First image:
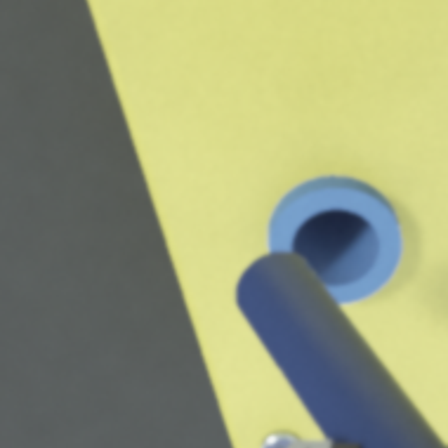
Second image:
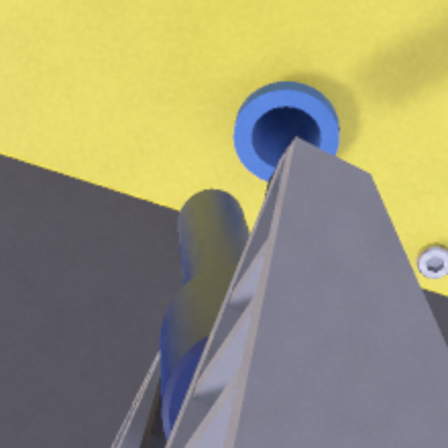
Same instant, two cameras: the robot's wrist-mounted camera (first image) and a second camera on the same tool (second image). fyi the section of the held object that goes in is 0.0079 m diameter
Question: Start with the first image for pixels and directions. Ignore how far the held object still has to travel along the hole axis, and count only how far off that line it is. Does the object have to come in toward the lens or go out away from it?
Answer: out
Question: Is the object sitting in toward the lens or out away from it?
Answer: in
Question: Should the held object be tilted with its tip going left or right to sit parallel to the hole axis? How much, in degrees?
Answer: 18° right
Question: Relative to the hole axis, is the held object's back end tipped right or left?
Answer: Right
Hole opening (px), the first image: [335, 248]
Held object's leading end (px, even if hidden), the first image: [271, 284]
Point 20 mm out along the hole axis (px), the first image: [350, 357]
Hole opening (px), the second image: [286, 138]
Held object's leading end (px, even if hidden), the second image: [211, 220]
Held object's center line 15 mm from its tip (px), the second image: [218, 254]
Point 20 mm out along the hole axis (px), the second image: [278, 215]
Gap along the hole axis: 15.5 mm
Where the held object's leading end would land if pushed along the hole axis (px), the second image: [223, 159]
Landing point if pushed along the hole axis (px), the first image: [265, 203]
